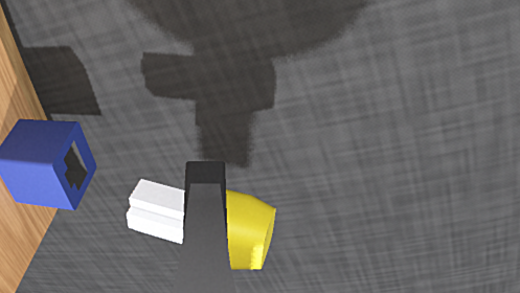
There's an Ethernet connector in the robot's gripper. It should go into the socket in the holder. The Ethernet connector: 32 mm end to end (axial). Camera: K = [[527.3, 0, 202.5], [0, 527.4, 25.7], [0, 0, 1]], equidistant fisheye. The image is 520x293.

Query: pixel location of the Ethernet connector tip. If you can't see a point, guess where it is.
(136, 204)

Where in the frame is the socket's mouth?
(76, 166)

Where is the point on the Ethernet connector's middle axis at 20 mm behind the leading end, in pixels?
(215, 226)

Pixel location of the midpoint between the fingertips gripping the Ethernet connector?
(205, 204)

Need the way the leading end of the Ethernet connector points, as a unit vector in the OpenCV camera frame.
[-0.94, -0.16, 0.29]

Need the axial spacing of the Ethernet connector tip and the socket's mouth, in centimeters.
2.04

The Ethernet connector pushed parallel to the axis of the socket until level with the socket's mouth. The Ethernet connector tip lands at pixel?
(63, 196)

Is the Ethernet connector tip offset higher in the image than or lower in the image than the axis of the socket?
Lower

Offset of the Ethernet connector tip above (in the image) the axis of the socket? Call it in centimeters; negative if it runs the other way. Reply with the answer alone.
-0.84

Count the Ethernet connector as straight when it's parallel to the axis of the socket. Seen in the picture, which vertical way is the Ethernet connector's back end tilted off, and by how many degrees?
Down, 11°

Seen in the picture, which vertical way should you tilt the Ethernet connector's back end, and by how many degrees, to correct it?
Up, 11°

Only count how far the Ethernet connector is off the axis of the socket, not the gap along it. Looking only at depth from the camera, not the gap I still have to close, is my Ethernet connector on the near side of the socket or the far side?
It's on the near side.

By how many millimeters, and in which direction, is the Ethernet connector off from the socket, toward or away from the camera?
5.2 mm toward the camera
